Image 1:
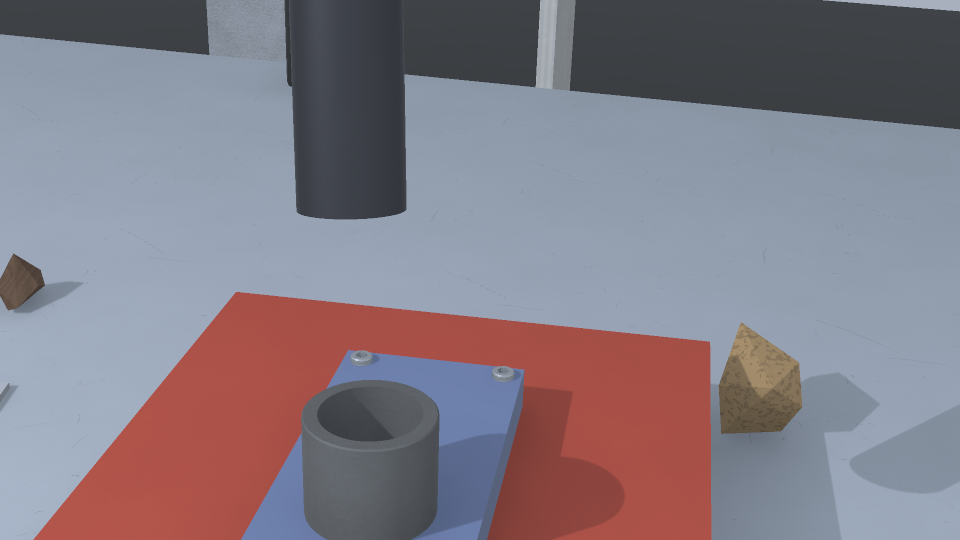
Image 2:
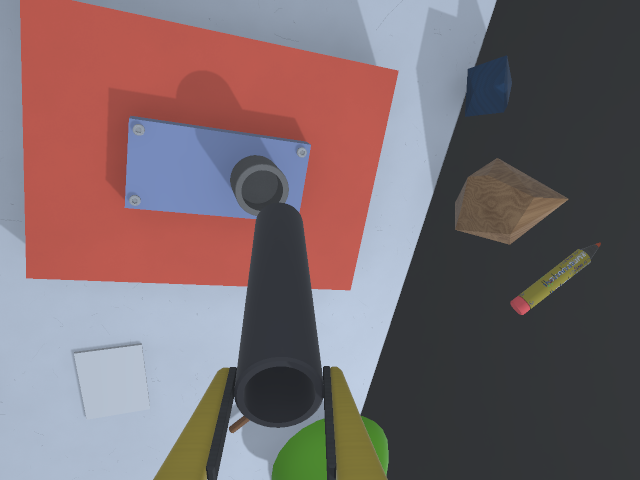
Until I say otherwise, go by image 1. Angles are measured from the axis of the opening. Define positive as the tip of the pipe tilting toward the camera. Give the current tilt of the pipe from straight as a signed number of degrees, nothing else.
12

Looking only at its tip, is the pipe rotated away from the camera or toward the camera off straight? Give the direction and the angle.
Toward the camera, 12°

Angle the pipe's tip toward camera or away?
away

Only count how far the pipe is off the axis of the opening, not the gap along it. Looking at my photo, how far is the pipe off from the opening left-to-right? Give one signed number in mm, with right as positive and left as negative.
-4 mm

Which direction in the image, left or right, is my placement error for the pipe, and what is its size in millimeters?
Left, 4 mm
